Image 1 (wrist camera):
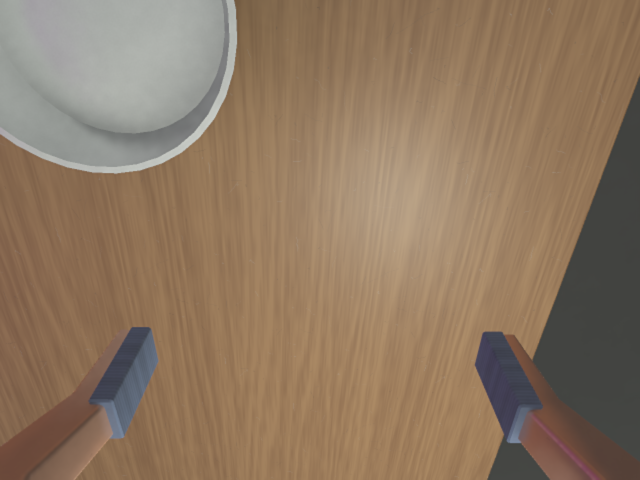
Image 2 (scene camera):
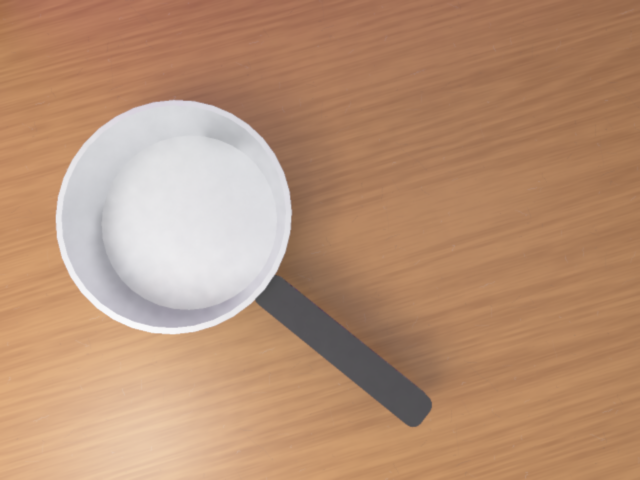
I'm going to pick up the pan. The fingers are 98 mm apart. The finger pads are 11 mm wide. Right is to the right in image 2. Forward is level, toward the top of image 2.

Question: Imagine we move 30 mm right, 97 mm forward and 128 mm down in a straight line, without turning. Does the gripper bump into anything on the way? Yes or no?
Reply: No
